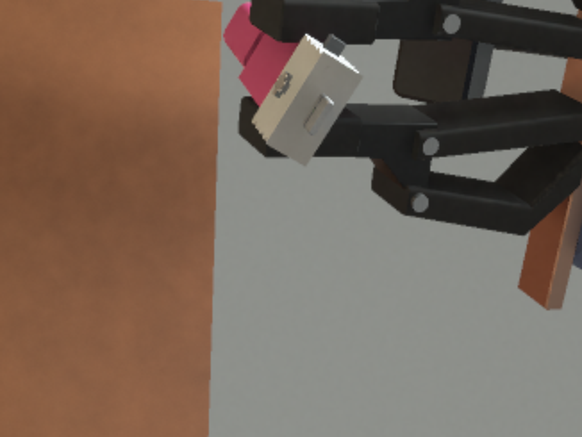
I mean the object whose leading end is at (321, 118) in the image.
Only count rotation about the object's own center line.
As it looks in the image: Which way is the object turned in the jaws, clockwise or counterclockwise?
Clockwise

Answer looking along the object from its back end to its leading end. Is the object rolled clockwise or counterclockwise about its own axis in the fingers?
Counterclockwise
